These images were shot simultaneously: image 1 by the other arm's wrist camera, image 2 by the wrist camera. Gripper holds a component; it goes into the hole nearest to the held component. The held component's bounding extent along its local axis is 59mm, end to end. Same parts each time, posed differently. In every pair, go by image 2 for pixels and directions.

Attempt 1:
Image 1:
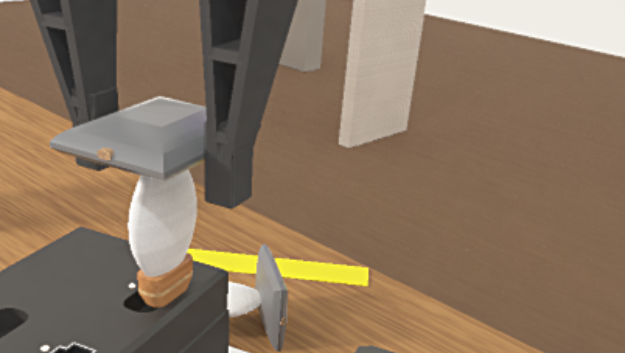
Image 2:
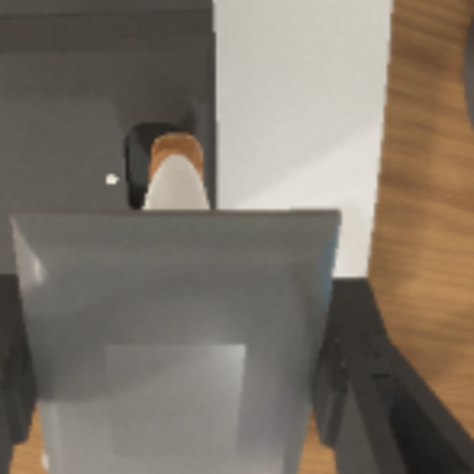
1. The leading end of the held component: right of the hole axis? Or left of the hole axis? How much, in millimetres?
3.7 mm right
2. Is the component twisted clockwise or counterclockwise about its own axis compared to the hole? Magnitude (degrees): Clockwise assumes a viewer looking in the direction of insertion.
2.1° clockwise
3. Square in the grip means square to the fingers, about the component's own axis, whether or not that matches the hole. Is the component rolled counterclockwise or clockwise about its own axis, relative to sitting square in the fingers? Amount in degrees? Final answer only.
0.0°
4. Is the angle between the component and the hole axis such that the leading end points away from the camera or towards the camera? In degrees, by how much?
0.1° away
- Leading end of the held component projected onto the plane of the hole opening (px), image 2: [176, 171]

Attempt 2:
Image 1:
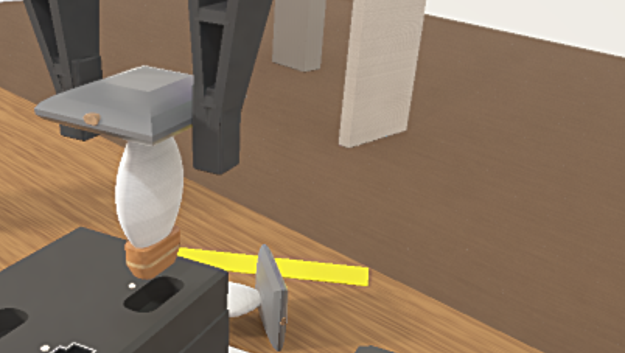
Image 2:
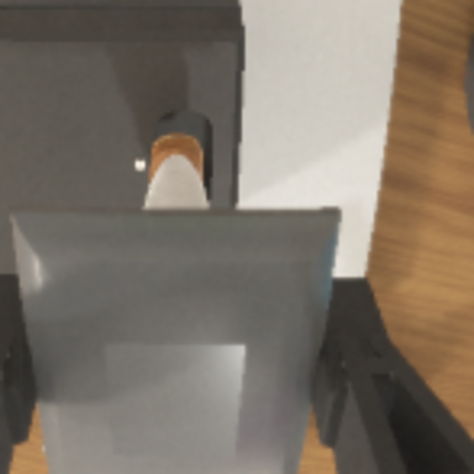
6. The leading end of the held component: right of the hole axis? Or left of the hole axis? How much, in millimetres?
1.3 mm left
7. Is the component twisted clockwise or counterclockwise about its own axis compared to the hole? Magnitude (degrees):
0.0°
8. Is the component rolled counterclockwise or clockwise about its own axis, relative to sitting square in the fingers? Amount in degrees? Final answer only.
0.0°
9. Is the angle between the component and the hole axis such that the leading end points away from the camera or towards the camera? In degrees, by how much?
0.0°
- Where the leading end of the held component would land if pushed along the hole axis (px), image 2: [177, 153]

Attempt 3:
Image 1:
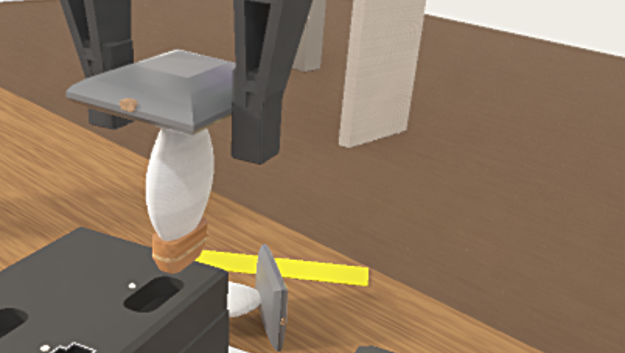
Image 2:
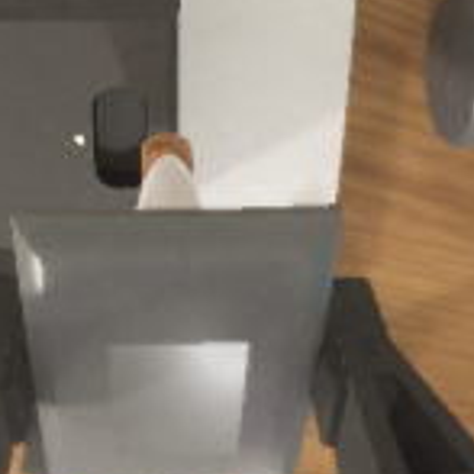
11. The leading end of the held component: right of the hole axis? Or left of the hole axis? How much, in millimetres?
9.7 mm right
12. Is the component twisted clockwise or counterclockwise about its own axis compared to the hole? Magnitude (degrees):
0.0°
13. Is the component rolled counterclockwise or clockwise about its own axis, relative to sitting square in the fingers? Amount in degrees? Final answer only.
0.0°
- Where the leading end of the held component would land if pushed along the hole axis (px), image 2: [167, 138]

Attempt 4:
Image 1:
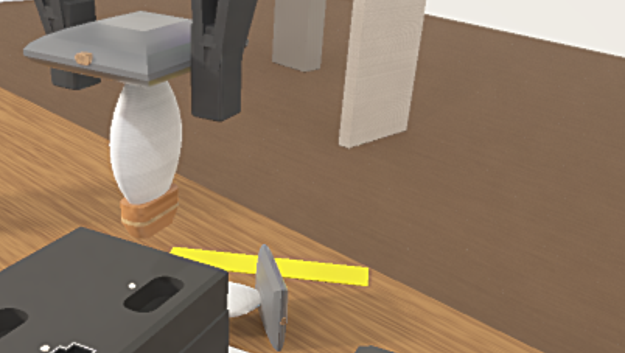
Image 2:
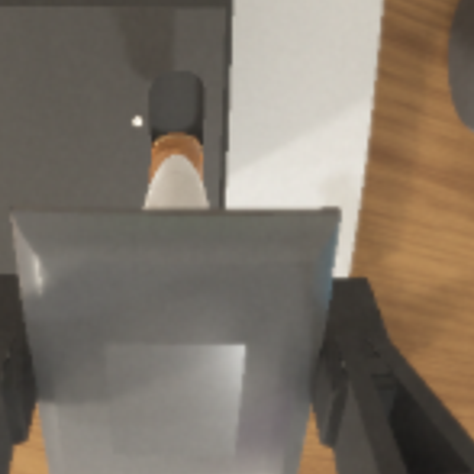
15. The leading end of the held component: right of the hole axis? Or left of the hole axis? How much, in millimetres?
0.0 mm
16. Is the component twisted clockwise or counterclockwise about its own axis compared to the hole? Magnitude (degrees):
0.0°
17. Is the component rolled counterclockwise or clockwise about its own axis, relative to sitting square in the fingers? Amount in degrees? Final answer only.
0.0°
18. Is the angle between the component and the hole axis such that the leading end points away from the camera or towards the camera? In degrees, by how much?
0.0°
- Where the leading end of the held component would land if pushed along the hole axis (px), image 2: [177, 121]

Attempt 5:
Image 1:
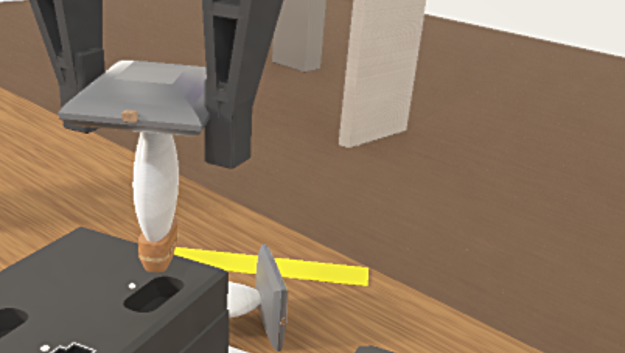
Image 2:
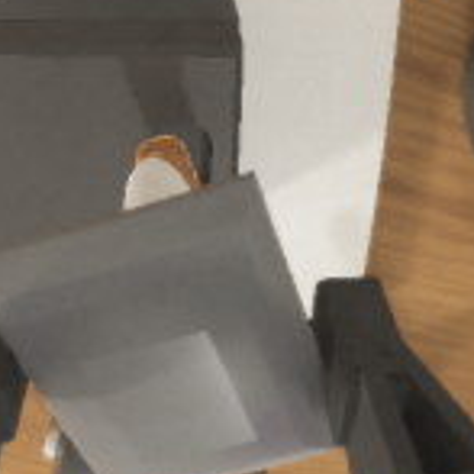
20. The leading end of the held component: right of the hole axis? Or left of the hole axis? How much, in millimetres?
1.5 mm left
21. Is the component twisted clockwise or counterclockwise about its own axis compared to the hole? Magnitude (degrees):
20.6° counterclockwise
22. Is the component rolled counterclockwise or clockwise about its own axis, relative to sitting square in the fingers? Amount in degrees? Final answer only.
20.6° counterclockwise
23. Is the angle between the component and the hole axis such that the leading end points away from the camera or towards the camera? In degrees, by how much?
0.0°
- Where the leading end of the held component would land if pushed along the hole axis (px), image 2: [175, 151]
